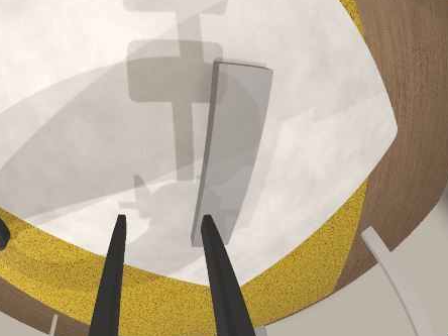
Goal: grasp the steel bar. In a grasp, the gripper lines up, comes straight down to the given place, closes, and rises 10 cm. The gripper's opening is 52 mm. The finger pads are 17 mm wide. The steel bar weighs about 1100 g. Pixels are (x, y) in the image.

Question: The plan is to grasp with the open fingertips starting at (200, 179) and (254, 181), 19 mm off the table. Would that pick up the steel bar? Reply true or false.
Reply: false
